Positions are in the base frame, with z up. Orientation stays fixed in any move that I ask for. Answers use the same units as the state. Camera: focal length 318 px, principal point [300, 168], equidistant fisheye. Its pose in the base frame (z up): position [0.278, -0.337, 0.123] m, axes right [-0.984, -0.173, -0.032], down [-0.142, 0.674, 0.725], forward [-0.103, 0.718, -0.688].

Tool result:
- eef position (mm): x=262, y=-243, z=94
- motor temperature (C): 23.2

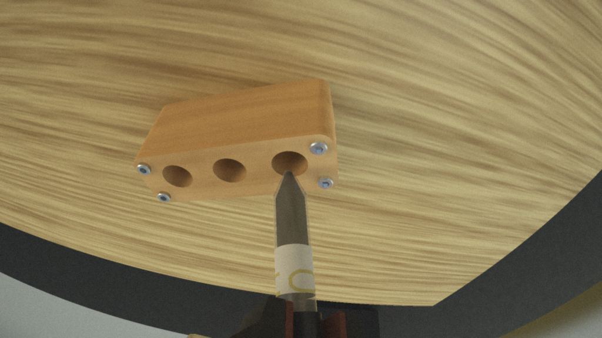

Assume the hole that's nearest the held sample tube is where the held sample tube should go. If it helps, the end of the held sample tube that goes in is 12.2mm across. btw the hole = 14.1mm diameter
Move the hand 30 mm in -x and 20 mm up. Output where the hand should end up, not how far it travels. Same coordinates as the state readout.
x=232, y=-243, z=114
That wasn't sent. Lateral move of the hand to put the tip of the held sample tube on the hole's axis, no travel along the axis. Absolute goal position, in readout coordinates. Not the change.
x=262, y=-243, z=94
